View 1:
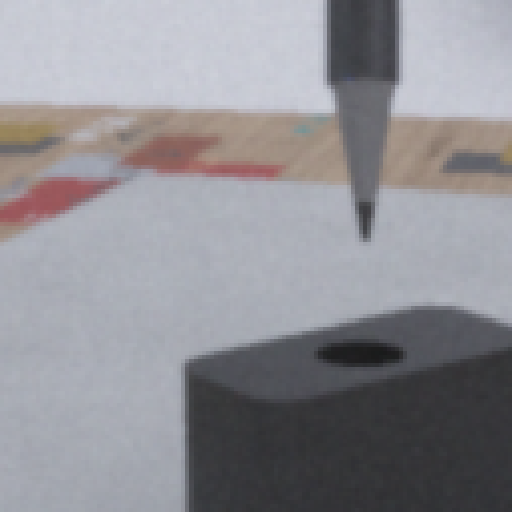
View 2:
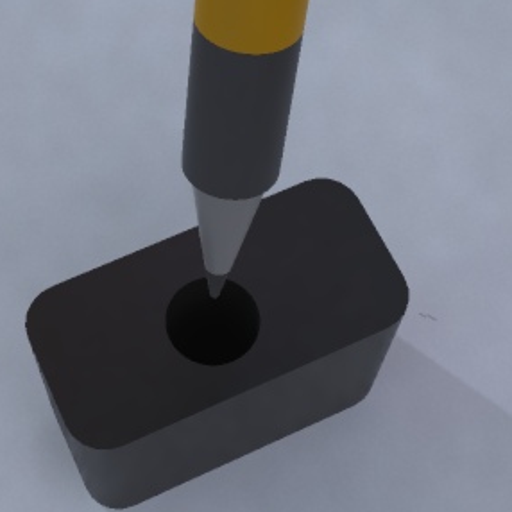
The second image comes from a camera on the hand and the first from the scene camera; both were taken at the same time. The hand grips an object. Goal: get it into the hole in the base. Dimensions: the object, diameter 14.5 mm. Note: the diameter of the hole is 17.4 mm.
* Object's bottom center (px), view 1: (365, 242)
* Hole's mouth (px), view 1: (360, 353)
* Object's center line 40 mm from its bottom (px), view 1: (362, 30)
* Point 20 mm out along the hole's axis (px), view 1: (360, 251)
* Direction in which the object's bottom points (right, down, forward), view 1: [0.01, 0.99, -0.11]
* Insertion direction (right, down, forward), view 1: [0.01, 0.98, 0.19]
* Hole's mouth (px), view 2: (212, 320)
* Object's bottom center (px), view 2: (214, 294)
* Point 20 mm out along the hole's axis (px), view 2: (214, 277)
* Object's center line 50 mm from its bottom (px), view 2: (244, 55)
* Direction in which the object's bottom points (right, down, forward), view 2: [-0.06, 0.67, 0.74]
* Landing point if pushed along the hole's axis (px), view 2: (211, 342)
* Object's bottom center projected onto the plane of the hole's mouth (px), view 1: (365, 360)

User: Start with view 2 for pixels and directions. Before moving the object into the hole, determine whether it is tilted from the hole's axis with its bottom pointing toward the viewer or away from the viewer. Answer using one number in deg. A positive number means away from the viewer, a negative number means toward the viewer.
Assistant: -18

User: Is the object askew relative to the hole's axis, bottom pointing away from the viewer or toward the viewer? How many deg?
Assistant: Toward, 18°

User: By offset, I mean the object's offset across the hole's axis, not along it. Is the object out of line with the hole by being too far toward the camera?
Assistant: Yes

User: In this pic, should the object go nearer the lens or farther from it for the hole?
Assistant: Farther

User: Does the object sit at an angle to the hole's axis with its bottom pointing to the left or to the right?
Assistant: Left

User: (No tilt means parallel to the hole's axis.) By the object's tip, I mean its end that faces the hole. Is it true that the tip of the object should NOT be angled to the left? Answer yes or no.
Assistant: yes
